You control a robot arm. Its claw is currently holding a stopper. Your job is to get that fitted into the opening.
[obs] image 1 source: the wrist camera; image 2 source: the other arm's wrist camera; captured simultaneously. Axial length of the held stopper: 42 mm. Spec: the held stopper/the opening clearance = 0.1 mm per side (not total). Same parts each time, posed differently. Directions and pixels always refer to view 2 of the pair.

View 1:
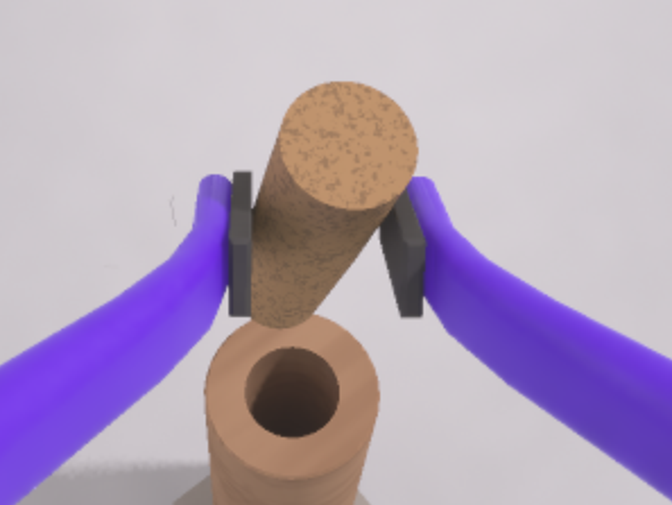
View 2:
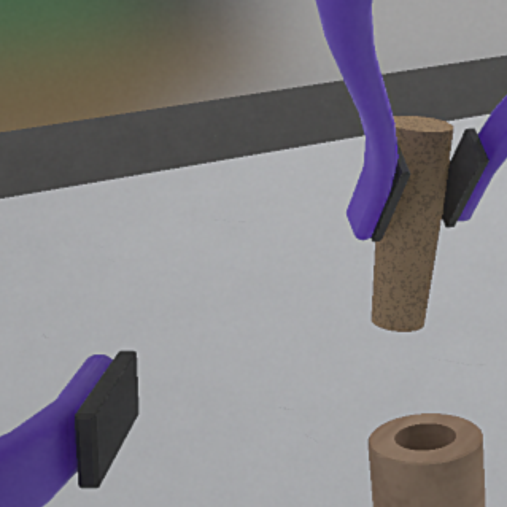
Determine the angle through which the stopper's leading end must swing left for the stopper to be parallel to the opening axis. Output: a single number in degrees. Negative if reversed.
-9
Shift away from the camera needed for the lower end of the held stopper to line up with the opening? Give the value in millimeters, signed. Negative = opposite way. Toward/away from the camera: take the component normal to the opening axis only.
-3.7
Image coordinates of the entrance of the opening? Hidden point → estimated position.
(425, 436)
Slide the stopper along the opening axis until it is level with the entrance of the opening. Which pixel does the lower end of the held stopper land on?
(404, 430)
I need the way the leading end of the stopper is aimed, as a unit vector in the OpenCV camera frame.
[-0.10, 0.92, 0.38]

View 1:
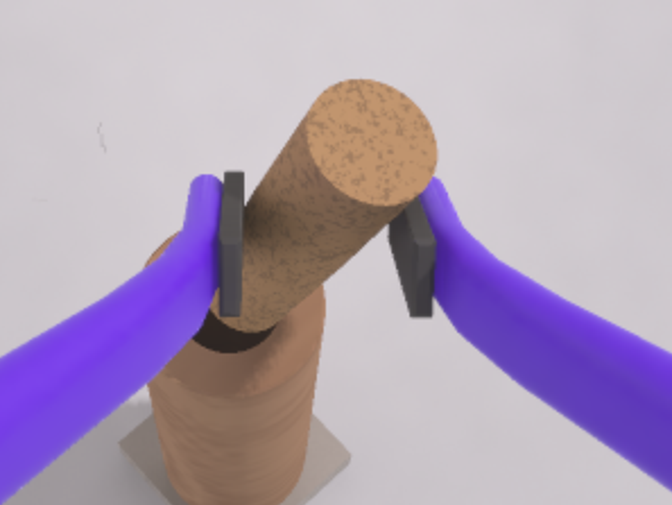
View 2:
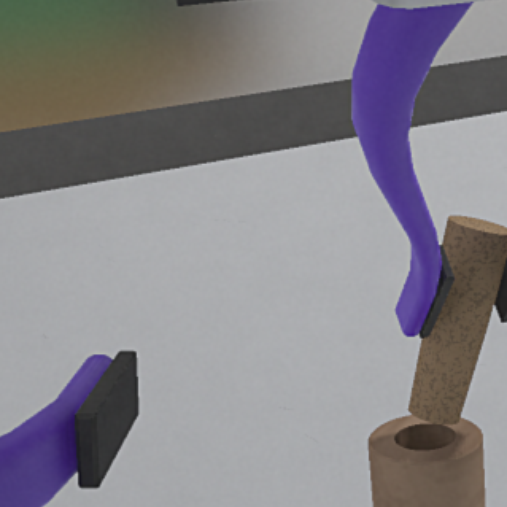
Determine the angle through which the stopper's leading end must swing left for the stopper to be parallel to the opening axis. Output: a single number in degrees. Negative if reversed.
-16
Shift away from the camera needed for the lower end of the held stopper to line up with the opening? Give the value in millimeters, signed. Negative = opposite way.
-0.9
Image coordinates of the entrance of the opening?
(425, 436)
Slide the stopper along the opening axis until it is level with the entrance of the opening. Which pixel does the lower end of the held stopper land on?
(434, 434)
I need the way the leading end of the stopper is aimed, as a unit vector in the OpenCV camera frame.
[-0.22, 0.94, 0.28]
